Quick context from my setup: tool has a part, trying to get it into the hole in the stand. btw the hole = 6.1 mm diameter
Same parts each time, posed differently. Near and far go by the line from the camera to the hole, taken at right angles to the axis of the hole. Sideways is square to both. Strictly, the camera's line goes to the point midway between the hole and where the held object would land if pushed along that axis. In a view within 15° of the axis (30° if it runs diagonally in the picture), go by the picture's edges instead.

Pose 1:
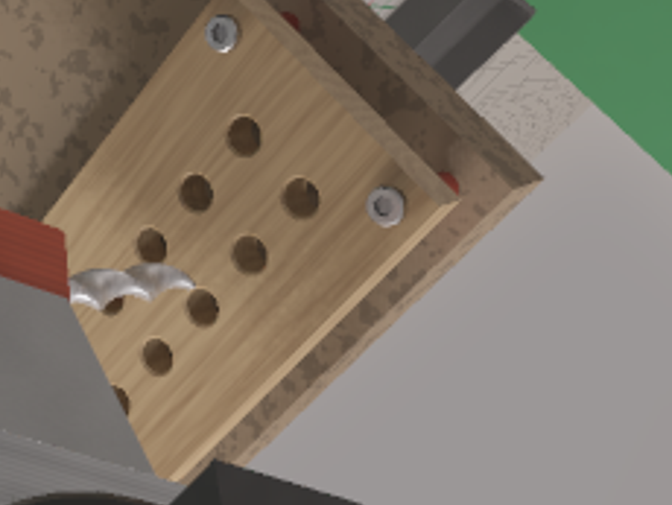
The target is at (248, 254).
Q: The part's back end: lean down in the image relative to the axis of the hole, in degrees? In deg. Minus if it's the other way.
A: -4.8
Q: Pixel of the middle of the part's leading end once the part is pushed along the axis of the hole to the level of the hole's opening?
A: (249, 255)
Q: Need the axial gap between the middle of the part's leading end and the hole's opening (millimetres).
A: 20.2 mm

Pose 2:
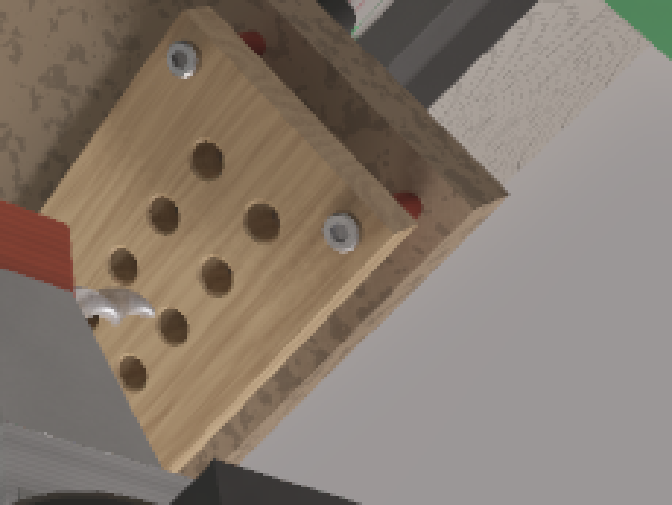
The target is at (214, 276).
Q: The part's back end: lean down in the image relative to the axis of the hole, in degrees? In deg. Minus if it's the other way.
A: -7.4
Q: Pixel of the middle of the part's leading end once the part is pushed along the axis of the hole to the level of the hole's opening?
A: (214, 276)
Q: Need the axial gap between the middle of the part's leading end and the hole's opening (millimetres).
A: 20.1 mm

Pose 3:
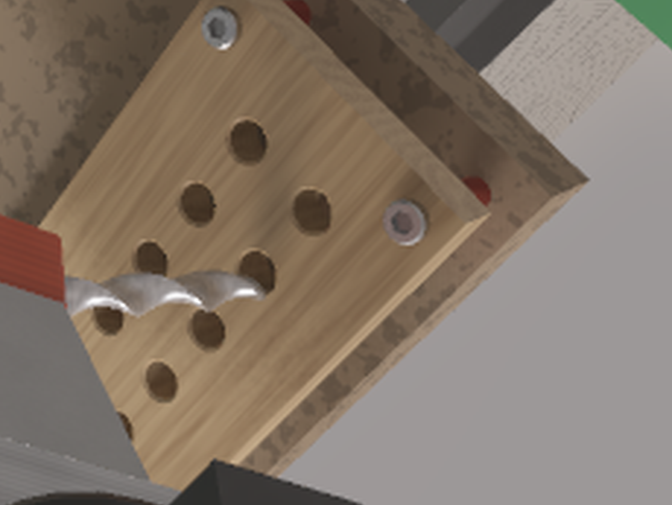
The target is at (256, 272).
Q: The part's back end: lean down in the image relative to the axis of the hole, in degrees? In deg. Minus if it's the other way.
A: -11.8
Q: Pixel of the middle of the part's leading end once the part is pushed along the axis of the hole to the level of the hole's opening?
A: (260, 283)
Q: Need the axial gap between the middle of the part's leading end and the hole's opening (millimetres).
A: 2.5 mm

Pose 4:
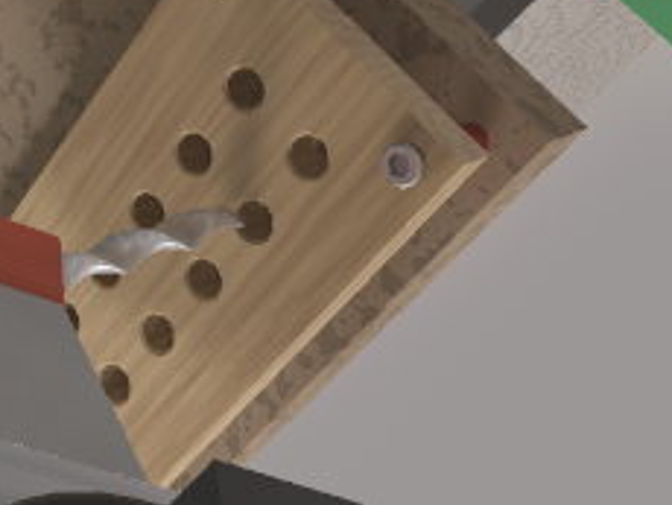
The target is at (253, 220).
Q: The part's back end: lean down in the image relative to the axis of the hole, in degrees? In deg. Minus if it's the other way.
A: 0.0
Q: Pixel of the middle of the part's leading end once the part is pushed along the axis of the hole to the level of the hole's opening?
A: (233, 215)
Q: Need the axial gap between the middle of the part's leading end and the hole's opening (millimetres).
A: 1.2 mm

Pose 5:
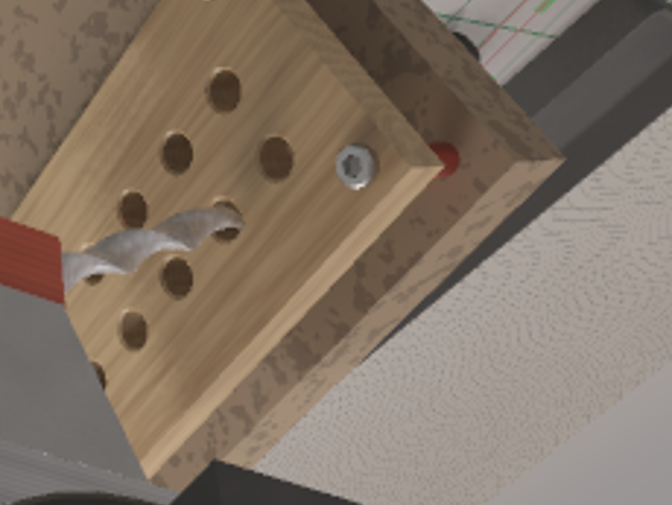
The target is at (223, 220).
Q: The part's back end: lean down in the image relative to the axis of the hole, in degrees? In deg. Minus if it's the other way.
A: 7.7
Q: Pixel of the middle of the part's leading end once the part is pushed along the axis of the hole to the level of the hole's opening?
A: (239, 215)
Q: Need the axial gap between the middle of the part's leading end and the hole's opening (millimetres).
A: 2.2 mm

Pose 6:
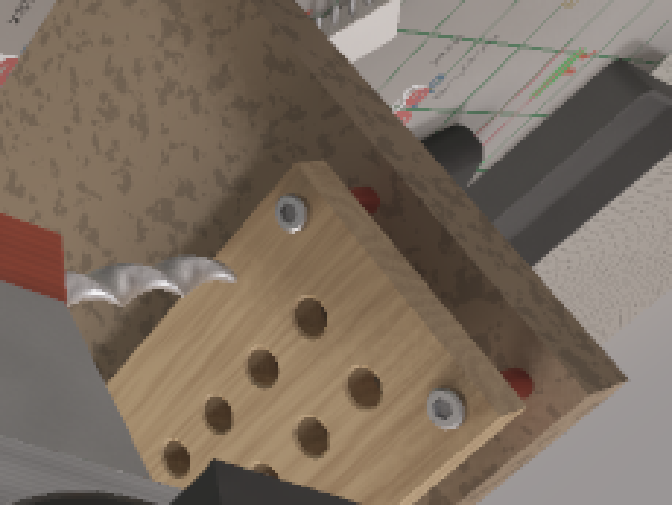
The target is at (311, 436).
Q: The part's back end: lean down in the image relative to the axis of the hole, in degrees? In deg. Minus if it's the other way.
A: -0.9
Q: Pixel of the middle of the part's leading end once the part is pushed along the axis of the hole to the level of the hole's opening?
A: (313, 252)
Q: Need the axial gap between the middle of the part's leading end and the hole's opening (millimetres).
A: 22.4 mm

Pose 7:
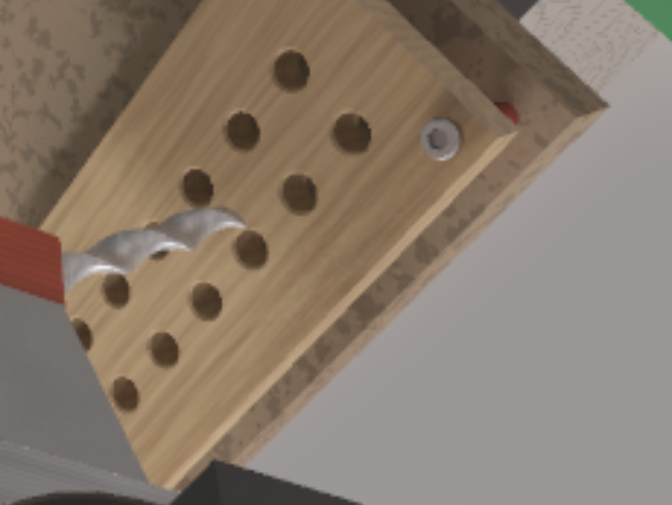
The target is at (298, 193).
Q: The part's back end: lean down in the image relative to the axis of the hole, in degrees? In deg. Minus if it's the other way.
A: 0.0
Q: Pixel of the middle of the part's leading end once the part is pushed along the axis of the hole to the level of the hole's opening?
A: (298, 193)
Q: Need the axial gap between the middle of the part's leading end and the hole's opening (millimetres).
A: 18.9 mm
